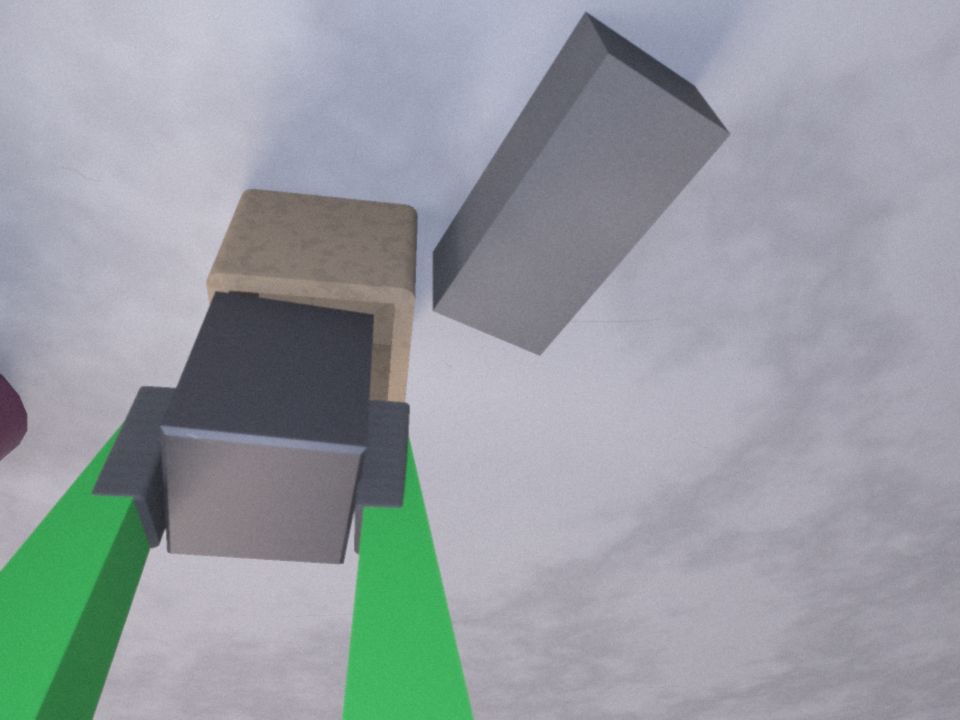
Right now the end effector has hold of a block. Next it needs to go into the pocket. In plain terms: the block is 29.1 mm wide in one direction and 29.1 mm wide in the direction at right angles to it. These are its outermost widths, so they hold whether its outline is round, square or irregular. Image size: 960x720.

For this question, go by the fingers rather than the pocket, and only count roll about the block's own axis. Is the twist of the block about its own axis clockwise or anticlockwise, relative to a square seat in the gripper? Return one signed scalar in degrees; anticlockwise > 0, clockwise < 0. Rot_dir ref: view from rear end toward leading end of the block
-6
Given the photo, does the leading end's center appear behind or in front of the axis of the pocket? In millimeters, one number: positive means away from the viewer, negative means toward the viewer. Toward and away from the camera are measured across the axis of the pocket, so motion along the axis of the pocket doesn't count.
-0.1
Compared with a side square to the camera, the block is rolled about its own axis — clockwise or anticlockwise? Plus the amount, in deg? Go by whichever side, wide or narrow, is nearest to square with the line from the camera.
5° anticlockwise
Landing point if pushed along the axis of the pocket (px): [293, 352]
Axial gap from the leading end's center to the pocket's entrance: 2.5 mm
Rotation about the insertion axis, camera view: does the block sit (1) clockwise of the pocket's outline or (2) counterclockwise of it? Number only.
1
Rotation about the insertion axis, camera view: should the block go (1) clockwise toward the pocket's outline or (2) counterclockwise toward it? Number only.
2
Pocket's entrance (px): [314, 356]
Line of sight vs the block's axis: 39°
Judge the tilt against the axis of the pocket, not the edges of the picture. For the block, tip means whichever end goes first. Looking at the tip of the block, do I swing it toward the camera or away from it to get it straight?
Toward
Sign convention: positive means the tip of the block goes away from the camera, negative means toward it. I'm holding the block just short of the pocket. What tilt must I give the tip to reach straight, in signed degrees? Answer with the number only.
-6
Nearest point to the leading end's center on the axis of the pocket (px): [313, 364]
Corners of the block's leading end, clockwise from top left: [221, 292], [369, 314], [351, 417], [219, 402]
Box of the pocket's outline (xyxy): [228, 290, 394, 411]
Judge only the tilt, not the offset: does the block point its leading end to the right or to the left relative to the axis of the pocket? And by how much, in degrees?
1° left
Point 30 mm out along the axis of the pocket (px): [292, 473]
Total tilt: 6°
